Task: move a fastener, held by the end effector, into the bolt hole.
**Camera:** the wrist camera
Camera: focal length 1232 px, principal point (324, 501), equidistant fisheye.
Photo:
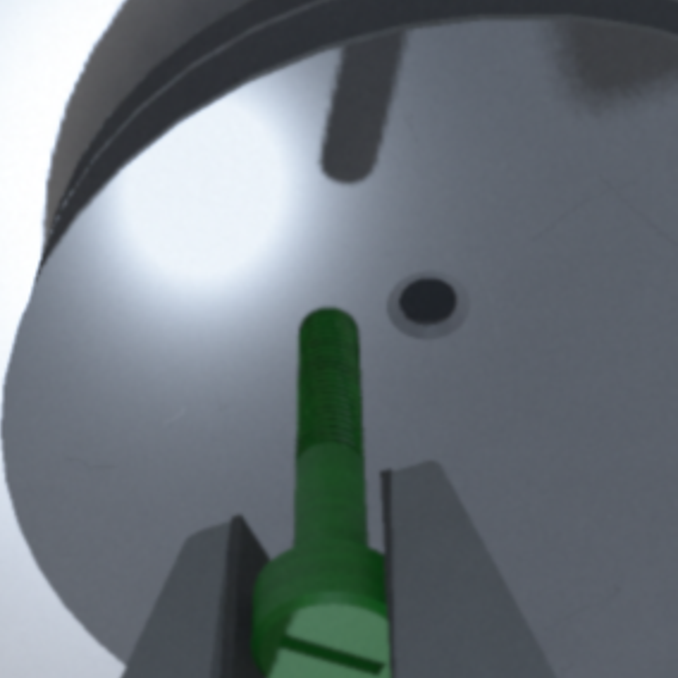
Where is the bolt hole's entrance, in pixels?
(428, 306)
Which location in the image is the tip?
(328, 331)
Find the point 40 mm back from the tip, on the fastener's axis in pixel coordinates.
(331, 636)
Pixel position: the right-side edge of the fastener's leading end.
(358, 329)
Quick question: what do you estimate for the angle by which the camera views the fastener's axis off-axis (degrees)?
33°
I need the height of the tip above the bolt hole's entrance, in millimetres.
16.7 mm
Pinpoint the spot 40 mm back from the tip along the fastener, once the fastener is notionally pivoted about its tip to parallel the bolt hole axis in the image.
(330, 660)
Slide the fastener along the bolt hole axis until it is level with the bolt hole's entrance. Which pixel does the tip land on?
(327, 239)
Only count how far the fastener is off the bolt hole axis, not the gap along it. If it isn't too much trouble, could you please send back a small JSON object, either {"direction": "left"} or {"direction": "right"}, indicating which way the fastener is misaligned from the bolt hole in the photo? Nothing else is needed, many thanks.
{"direction": "left"}
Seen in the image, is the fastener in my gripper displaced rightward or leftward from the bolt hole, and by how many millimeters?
Leftward, 10.5 mm
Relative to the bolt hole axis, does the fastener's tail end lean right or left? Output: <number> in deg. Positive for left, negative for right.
0
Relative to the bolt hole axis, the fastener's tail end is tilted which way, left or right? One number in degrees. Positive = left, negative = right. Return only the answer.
0
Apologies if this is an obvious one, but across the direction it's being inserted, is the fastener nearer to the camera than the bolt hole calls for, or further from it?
nearer
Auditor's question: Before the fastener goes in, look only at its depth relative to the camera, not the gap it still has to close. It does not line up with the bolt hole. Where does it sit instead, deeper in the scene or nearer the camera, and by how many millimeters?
Nearer the camera, 9.6 mm
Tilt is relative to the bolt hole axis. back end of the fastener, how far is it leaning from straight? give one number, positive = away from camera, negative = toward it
-4°
